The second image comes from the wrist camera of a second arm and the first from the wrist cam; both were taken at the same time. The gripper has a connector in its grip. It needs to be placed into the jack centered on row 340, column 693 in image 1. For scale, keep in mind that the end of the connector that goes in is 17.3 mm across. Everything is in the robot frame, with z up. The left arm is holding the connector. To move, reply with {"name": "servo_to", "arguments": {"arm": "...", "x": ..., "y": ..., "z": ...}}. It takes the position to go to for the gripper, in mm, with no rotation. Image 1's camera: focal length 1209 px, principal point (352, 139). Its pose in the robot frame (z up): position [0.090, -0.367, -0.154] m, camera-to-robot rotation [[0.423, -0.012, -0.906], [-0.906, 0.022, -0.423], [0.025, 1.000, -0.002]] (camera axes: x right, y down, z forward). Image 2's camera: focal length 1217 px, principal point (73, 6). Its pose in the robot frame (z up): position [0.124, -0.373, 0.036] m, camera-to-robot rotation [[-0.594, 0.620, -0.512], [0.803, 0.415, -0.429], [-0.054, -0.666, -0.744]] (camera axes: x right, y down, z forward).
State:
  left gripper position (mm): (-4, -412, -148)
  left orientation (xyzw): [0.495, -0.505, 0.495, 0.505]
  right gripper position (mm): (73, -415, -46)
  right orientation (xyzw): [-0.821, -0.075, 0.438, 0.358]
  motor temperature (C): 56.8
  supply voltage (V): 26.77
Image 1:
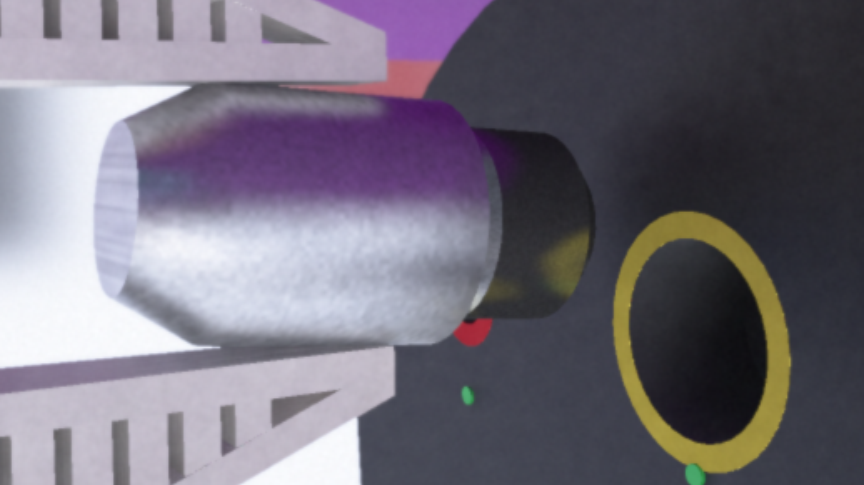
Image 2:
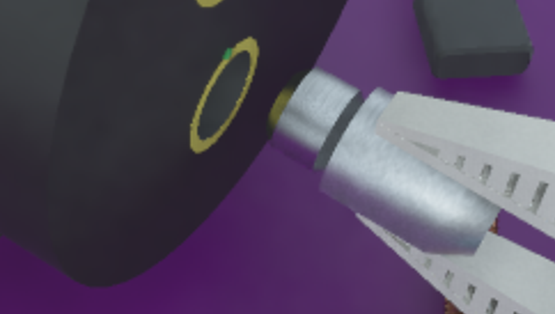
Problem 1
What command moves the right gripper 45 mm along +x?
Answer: {"name": "servo_to", "arguments": {"arm": "right", "x": 118, "y": -415, "z": -46}}
